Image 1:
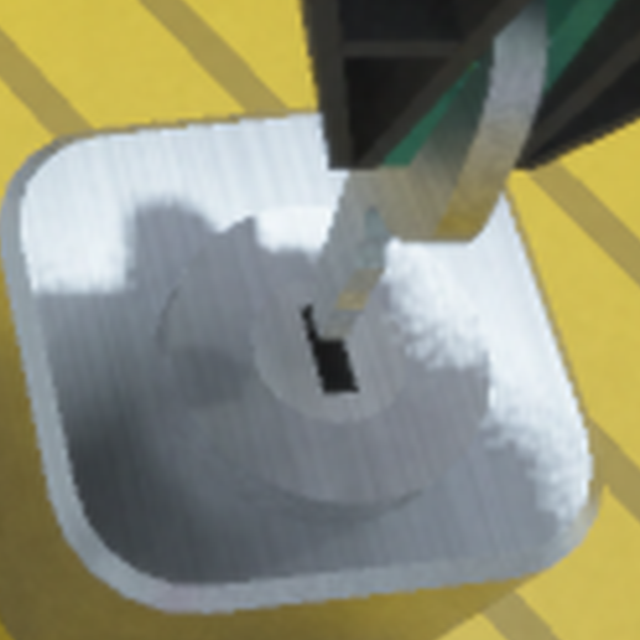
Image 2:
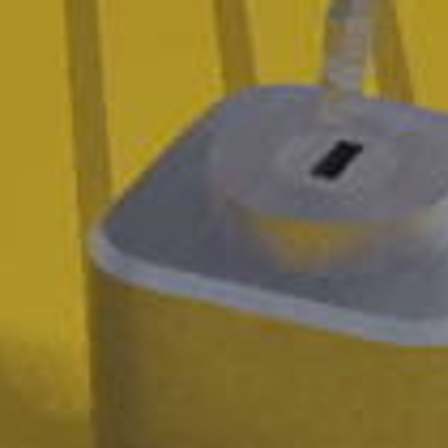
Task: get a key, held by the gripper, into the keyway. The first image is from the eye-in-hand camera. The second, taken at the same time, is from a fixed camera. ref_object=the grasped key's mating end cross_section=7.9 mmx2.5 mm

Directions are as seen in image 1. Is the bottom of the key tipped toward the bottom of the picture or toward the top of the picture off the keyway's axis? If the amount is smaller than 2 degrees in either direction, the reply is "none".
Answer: Down

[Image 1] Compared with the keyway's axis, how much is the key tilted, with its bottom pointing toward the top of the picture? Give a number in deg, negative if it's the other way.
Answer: -20

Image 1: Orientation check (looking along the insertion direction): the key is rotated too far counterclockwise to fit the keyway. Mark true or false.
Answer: False
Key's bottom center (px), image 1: (330, 329)
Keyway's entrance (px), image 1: (328, 348)
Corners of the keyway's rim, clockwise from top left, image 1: (298, 306), (333, 303), (359, 391), (323, 395)
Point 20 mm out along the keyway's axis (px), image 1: (401, 259)
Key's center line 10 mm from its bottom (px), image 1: (358, 250)
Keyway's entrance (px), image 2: (337, 160)
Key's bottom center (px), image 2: (329, 121)
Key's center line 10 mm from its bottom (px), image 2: (346, 29)
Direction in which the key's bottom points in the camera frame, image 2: [-0.17, 0.90, 0.41]
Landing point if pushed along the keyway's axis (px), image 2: (329, 157)
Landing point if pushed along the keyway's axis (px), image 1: (316, 347)

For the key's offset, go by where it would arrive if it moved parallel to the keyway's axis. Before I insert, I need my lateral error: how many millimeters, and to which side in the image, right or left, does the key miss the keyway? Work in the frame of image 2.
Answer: 0.8 mm, left

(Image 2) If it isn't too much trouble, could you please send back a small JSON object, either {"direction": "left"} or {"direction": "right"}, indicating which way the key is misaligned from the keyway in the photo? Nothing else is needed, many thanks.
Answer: {"direction": "left"}

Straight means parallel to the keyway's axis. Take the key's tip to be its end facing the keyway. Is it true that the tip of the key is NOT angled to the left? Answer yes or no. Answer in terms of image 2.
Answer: no
